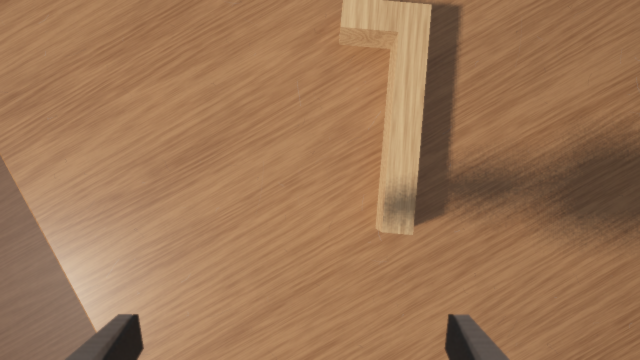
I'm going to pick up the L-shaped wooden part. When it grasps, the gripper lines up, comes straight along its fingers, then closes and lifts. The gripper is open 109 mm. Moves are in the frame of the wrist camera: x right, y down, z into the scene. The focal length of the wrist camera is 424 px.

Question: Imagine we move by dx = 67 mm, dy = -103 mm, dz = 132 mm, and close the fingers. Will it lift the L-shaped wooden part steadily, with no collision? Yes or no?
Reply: Yes

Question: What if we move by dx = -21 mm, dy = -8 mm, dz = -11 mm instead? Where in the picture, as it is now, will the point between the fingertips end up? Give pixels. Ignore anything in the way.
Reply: [230, 317]

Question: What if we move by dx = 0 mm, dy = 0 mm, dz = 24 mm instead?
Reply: [297, 310]

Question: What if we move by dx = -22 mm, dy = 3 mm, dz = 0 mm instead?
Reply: [231, 339]

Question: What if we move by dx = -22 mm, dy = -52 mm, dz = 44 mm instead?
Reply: [251, 183]

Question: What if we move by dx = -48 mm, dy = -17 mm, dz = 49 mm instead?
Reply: [199, 258]

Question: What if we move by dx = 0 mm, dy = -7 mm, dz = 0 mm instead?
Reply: [293, 311]
